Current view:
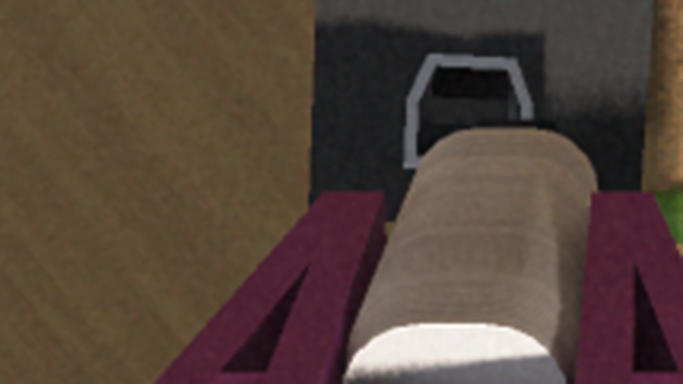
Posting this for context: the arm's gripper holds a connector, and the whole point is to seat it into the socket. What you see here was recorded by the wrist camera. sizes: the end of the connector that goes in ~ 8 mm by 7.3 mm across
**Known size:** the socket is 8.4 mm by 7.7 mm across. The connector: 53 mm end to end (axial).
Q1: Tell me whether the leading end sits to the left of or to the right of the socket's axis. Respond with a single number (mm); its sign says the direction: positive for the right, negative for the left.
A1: 3.6
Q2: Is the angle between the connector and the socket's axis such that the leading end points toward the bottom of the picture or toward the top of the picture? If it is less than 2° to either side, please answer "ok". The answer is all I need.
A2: up
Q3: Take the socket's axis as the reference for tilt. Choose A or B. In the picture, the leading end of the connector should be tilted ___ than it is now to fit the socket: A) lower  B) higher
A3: A
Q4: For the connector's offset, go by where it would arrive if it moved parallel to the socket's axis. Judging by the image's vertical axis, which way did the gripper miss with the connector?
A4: Down
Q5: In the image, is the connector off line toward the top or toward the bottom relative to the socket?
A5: Toward the bottom
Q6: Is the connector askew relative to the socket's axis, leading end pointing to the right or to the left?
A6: right
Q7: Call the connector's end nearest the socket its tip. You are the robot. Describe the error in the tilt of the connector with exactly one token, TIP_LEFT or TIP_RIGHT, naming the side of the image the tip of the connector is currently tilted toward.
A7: TIP_RIGHT
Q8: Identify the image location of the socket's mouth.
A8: [469, 113]
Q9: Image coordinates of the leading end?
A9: [516, 163]
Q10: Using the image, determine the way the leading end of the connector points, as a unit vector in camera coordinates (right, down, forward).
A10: [0.00, -0.25, 0.97]
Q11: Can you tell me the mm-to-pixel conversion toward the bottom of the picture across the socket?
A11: 12.0
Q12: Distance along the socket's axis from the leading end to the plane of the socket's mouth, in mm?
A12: Hard to tell when looking along the axis: probably 0 to 18 mm. A look from the side would settle it.
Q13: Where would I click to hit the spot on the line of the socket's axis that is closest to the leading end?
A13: [469, 139]
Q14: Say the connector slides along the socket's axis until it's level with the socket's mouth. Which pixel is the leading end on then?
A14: [514, 136]
